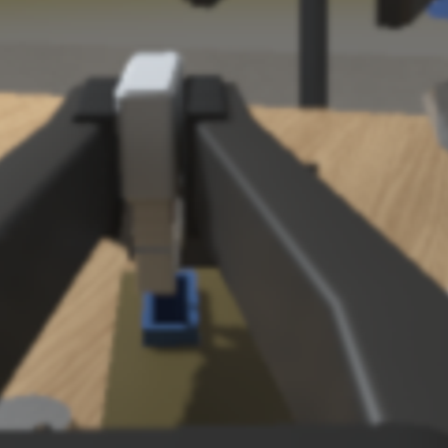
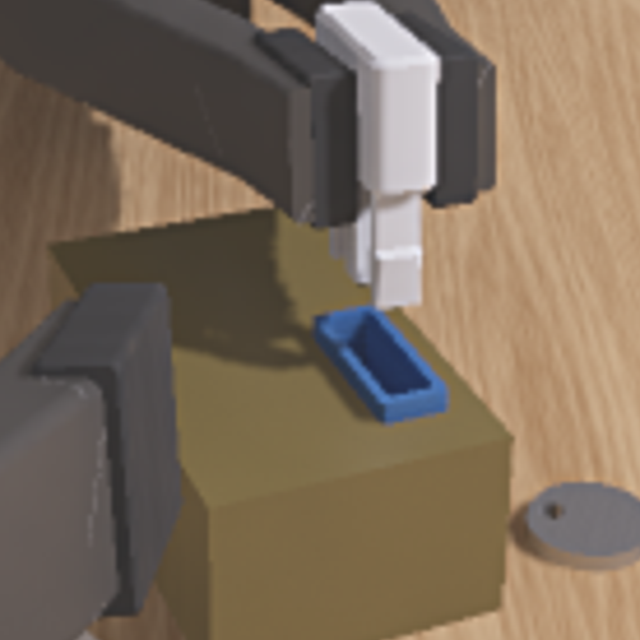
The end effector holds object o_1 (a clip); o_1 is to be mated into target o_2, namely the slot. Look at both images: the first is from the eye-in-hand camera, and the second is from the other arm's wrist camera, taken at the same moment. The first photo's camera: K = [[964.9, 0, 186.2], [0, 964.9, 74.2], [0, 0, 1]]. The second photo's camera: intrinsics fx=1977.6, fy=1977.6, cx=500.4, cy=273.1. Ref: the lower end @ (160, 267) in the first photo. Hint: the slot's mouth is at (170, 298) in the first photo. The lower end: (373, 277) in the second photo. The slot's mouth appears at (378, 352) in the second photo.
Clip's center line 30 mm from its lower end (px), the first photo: (153, 112)
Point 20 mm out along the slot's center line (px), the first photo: (167, 199)
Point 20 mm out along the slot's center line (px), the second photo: (381, 230)
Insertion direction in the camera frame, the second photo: [-0.05, 0.87, 0.48]
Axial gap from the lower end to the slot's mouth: 8.9 mm
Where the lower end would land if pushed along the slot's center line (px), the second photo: (372, 330)
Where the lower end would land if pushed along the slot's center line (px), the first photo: (161, 312)
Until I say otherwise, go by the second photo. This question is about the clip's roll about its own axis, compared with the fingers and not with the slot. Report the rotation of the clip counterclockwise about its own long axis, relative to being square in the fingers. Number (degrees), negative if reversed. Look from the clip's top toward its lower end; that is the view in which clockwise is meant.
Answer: -3
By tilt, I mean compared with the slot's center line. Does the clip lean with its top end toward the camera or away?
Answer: away
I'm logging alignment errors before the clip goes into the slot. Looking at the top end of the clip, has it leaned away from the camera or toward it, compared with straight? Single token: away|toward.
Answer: away
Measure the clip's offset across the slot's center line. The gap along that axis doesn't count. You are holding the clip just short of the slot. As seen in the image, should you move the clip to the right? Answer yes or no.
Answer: Yes
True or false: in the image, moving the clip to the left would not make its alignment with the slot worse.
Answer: False
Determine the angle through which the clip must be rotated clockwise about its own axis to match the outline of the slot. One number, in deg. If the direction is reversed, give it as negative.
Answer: -4
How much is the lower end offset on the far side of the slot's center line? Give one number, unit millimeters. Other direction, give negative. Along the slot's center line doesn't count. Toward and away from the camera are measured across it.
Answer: 6.2
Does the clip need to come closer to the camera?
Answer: Yes.
